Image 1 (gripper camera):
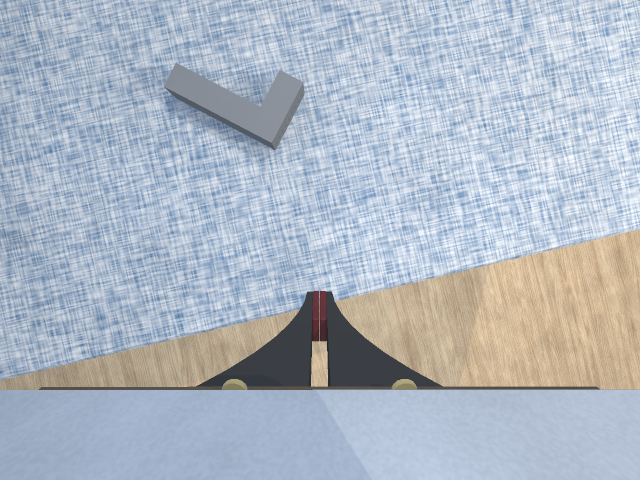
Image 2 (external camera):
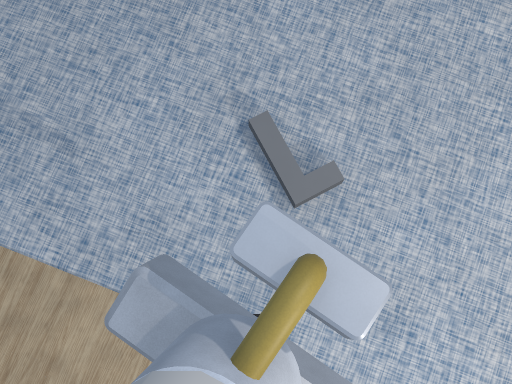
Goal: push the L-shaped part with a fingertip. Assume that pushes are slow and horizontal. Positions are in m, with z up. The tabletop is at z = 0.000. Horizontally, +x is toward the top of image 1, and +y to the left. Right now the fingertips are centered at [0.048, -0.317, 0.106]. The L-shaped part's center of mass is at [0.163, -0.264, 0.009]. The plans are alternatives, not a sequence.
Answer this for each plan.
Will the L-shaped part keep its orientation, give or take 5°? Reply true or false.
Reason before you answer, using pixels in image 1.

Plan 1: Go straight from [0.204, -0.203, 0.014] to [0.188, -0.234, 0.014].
Center of mass: [242, 106]
Path: [149, 42] to [195, 66]
Looking along the push, its line passes 0.008 m left of the center of mass.
The fingertip meets that side 84° from head-on, so it slides along it, and the force ends up near the center of mass.
Answer: true

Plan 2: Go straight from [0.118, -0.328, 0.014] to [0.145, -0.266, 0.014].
Center of mass: [242, 106]
Path: [335, 170] to [243, 130]
Looking along the push, its line passes 0.016 m left of the center of mass.
Pushing on the left turns it clockwise.
Answer: false
